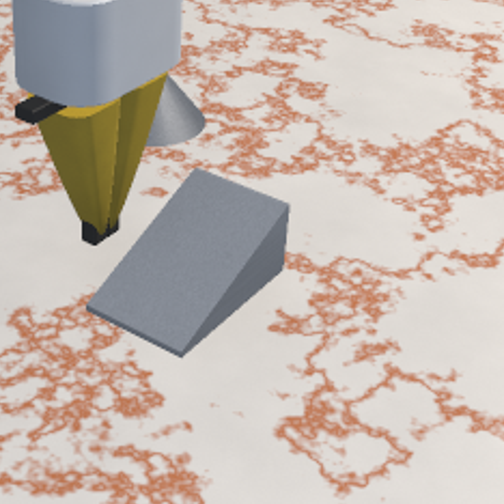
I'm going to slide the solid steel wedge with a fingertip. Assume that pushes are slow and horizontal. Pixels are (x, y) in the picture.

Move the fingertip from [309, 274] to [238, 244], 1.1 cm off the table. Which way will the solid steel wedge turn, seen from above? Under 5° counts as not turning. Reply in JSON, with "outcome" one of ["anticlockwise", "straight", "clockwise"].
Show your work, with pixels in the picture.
In the picture, it goes mostly left.
The center of mass is at [203, 255].
The push's line passes above the center of mass.
Pushing left, above the center of mass, turns it counterclockwise.
Answer: {"outcome": "anticlockwise"}
